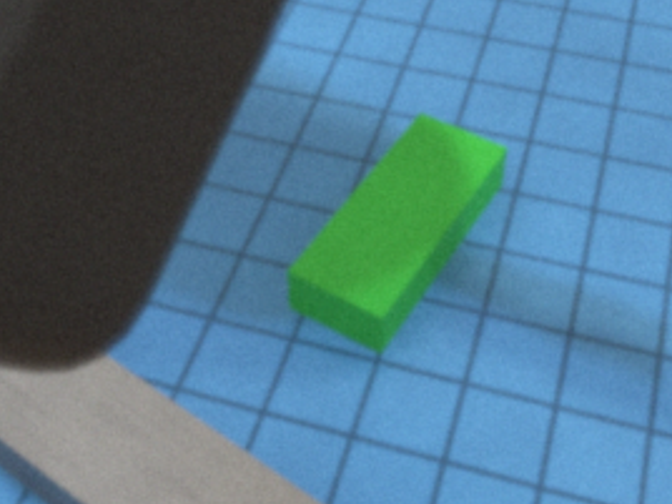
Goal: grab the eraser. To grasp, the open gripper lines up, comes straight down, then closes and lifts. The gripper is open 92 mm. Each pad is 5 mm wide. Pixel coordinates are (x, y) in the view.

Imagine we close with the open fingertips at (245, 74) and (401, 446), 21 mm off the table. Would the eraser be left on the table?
Yes.
